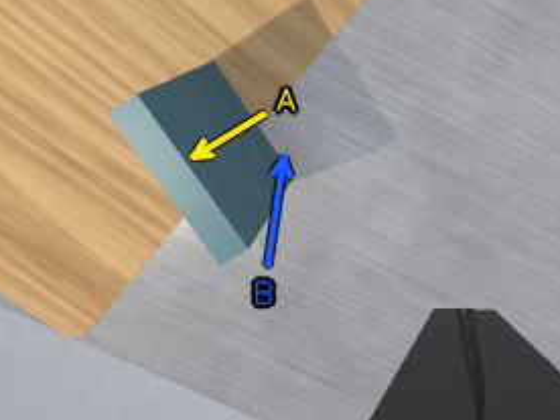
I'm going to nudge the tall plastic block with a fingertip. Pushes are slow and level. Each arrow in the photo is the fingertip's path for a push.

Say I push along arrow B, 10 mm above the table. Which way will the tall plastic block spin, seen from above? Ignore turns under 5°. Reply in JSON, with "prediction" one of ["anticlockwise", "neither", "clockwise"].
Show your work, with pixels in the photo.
The push goes from [267, 265] to [283, 158].
In the photo, it goes mostly up.
The center of mass is at [216, 150]. Projected to the push's height, it's at [237, 132].
The push's line passes right of the center of mass.
Pushing up, right of the center of mass, turns it counterclockwise.
Answer: {"prediction": "anticlockwise"}
